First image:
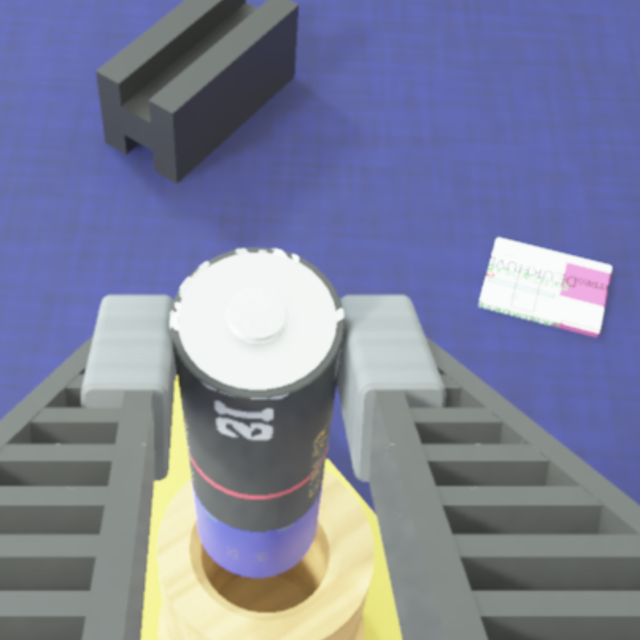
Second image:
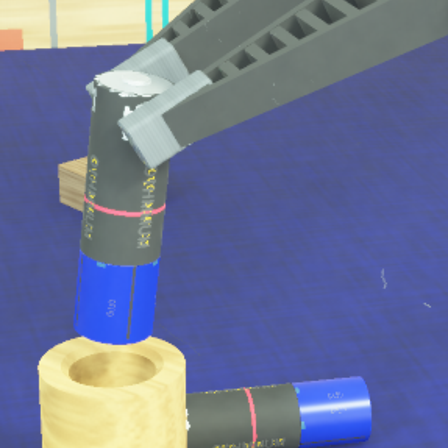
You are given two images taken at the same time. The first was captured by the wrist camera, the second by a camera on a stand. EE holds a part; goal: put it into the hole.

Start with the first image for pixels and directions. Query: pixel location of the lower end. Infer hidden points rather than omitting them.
x=257, y=519
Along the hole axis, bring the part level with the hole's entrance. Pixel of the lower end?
x=256, y=547
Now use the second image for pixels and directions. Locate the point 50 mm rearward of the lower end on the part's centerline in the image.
x=129, y=155
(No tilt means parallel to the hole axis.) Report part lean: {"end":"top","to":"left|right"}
{"end":"top","to":"right"}
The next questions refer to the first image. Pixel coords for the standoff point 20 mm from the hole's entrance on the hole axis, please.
x=267, y=496
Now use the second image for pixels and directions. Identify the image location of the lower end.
x=113, y=329
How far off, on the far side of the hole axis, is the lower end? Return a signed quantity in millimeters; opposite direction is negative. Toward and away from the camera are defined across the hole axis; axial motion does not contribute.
-1.6
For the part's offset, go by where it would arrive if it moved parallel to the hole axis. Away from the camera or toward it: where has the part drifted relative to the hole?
Toward it
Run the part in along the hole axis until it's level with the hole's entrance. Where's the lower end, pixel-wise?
x=114, y=366
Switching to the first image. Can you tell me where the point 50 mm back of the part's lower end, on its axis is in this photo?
x=257, y=392
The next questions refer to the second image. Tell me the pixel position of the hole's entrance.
x=112, y=364
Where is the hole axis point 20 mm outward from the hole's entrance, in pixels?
x=110, y=298
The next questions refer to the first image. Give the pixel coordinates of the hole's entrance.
x=265, y=546
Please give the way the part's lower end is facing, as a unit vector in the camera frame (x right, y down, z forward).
[0.03, 0.50, 0.86]
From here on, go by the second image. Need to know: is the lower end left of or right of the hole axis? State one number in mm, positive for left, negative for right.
-0.5
